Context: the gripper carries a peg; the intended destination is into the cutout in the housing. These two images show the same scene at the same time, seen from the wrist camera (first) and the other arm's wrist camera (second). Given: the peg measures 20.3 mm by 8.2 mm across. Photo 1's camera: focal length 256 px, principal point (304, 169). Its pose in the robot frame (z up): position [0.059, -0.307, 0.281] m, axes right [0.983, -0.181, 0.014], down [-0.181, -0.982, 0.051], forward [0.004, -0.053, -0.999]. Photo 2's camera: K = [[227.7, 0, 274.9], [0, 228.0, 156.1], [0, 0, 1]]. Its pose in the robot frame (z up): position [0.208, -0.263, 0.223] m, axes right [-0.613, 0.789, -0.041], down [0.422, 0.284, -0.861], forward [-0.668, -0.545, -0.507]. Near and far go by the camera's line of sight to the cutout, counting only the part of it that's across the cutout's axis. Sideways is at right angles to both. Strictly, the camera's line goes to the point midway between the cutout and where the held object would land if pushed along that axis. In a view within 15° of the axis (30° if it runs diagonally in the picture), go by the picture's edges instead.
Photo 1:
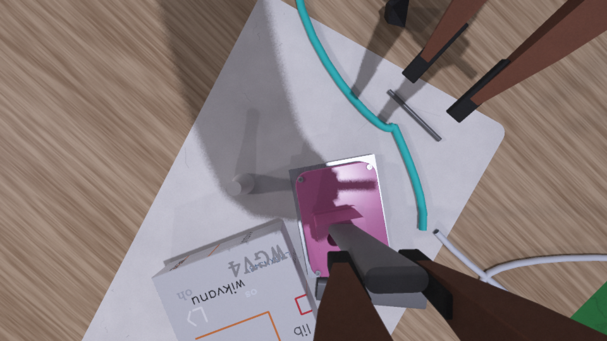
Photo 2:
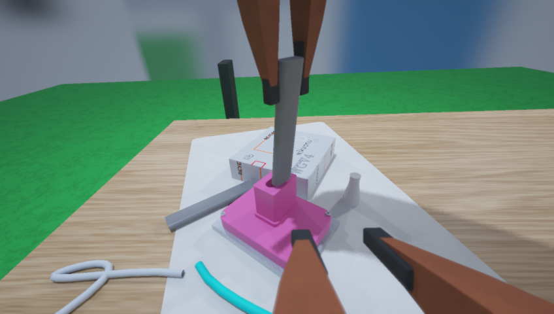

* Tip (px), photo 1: (342, 229)
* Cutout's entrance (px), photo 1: (343, 237)
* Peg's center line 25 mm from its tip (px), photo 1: (349, 236)
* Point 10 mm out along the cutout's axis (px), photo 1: (345, 242)
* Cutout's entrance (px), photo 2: (275, 180)
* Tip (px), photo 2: (281, 179)
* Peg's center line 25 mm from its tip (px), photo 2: (283, 157)
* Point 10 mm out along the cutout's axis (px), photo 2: (275, 171)
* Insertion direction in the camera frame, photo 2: [0.04, 0.86, 0.51]
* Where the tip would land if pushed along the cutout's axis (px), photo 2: (281, 182)
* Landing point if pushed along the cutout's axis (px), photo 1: (341, 228)
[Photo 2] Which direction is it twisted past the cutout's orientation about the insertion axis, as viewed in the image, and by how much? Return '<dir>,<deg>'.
clockwise,9
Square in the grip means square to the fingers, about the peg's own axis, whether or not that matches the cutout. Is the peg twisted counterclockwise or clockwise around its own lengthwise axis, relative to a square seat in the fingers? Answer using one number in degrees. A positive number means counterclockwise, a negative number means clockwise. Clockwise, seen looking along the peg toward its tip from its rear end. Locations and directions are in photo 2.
0
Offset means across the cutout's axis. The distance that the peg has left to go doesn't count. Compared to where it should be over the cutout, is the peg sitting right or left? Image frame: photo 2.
right
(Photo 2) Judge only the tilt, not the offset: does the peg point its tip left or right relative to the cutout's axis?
Left
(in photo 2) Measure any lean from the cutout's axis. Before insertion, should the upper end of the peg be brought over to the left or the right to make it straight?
left
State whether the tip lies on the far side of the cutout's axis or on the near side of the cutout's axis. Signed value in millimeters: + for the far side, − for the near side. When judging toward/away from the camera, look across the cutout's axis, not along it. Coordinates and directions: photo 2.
-4
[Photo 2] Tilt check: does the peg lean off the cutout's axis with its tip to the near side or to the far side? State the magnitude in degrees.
6° to the far side
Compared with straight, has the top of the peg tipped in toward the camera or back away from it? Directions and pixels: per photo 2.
It has tipped 6 degrees in toward the camera.
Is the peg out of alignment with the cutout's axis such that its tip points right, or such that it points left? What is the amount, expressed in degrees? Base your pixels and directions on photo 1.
4° left
